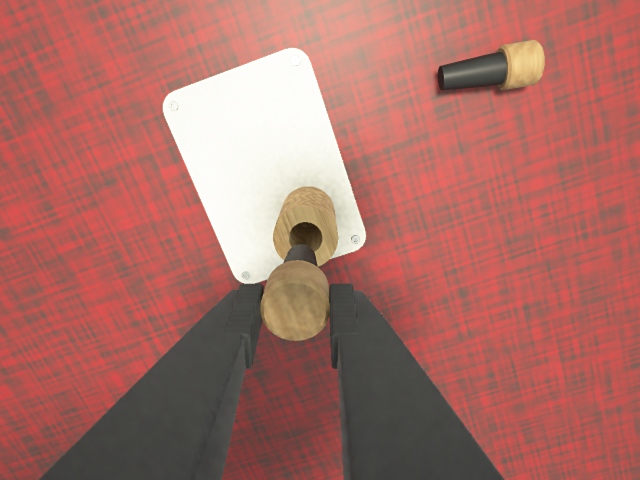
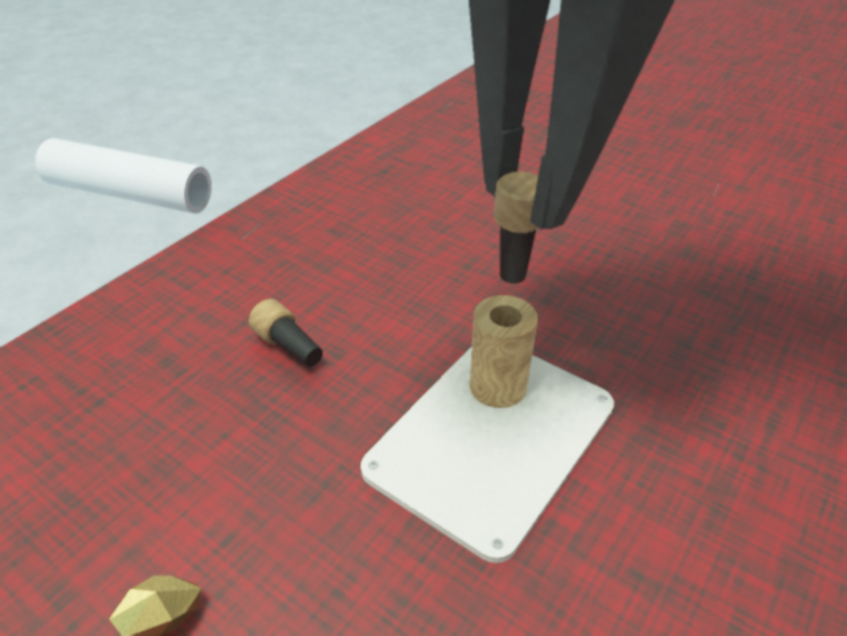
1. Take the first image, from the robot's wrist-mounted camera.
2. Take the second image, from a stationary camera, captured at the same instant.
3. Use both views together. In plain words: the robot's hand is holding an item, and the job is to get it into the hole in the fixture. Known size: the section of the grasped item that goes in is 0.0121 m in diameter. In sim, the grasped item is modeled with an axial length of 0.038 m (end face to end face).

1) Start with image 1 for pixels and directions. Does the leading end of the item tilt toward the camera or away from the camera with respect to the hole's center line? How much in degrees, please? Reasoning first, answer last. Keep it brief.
If it were straight, the item would be seen about 20° from end-on
It's seen about 20° from end-on
Its tail end leans 20 - 20 = 0°
Answer: 0 degrees

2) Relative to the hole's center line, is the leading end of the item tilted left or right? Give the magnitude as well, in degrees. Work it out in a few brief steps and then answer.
Leading end at x=301, y=258
30 mm back along its center line: x=296, y=297
If it were straight, that would be at x=296, y=297
The difference has a component of 0.0 px right
At about 3.88 px/mm, that's 0.0 / 3.88 = 0.0 mm
Its tail end leans asin(0.0 / 30) = 0° that way
Answer: 0 degrees
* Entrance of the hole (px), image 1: x=305, y=238
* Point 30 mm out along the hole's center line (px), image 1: x=302, y=268
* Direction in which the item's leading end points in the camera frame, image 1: [0.00, -0.30, 0.95]
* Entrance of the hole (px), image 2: x=505, y=315
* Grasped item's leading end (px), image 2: x=512, y=275
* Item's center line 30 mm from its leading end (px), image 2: x=520, y=204
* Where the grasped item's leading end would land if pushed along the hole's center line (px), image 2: x=508, y=316
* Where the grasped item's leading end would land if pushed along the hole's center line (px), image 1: x=303, y=239
